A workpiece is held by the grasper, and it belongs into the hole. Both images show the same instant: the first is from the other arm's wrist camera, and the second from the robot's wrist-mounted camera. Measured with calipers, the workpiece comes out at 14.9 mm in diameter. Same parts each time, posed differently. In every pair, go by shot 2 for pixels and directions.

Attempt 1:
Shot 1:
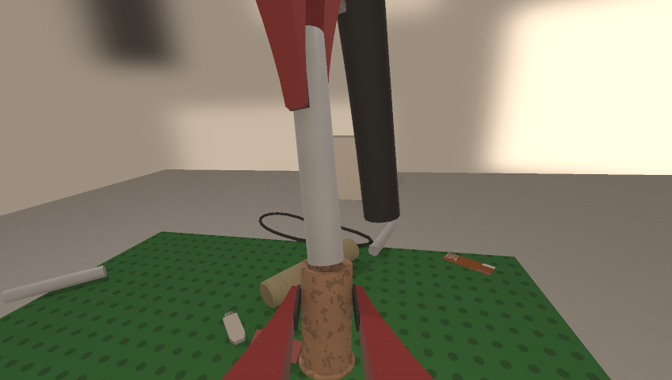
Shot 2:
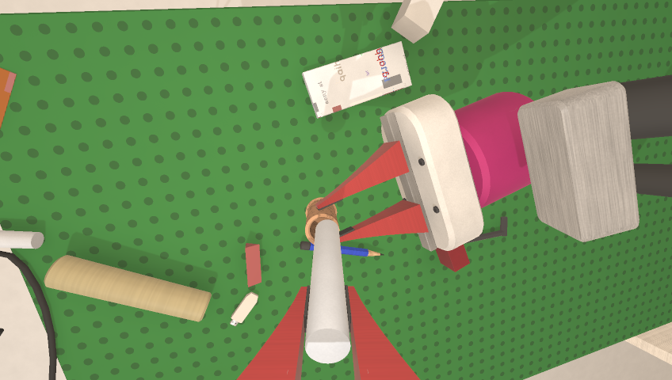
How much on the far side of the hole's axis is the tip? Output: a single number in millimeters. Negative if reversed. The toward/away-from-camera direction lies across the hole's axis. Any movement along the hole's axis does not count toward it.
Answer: -1
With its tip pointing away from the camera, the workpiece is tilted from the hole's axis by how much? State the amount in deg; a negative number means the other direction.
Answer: -6
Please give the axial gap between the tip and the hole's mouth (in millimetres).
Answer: 3 mm

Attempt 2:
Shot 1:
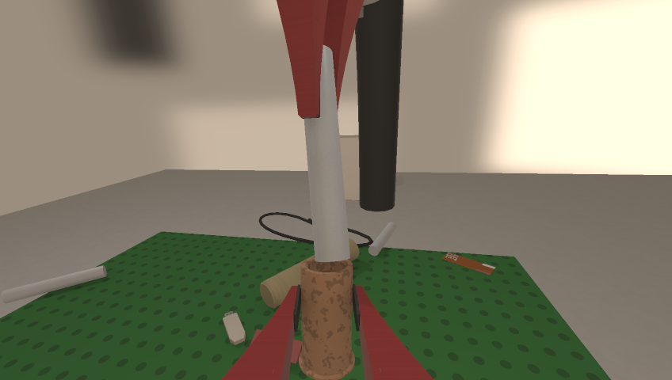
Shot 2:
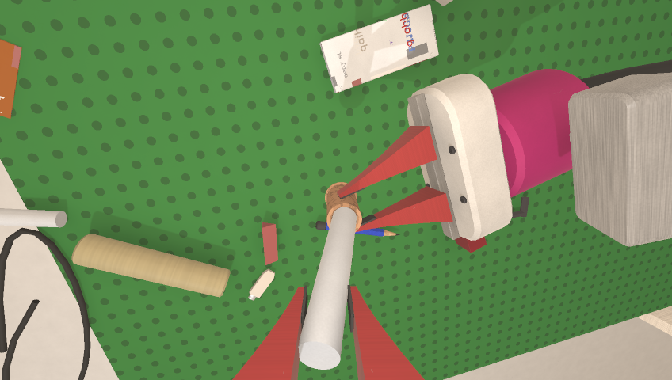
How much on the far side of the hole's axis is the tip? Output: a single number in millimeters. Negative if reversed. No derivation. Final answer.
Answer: -3
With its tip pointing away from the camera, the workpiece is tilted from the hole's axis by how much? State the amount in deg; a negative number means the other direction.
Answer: -7
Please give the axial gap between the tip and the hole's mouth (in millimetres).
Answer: 3 mm

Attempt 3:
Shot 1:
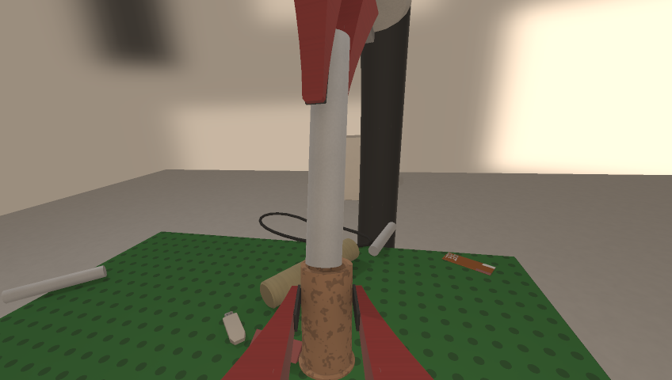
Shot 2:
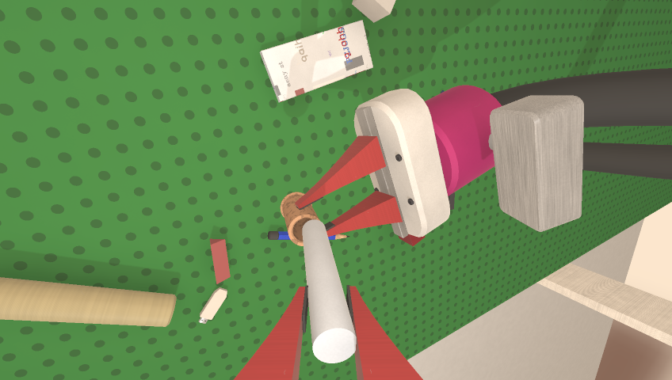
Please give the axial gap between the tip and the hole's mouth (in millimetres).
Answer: 2 mm

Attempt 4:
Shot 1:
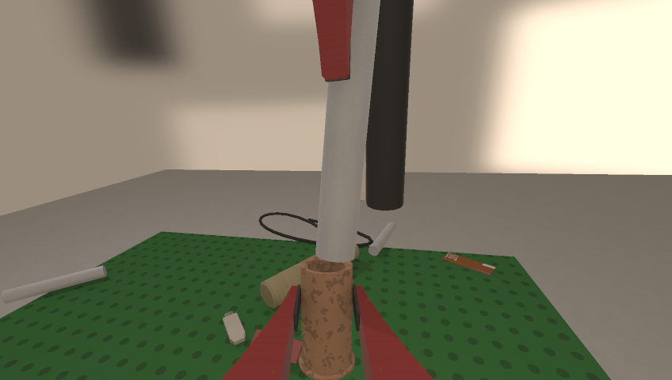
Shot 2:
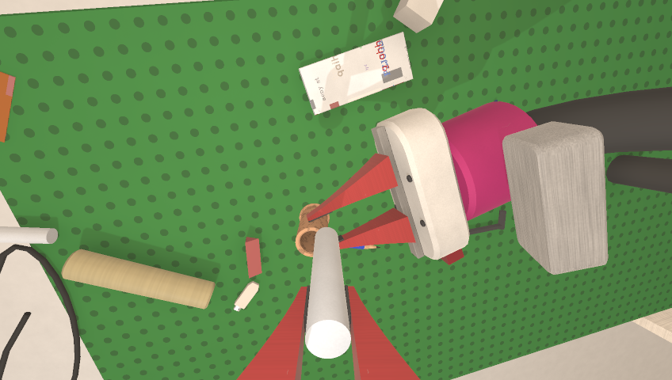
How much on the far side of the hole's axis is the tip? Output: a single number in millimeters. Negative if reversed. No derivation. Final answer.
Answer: -8
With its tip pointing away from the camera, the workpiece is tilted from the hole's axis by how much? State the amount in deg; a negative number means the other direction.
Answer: 5
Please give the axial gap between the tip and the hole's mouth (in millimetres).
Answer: 8 mm
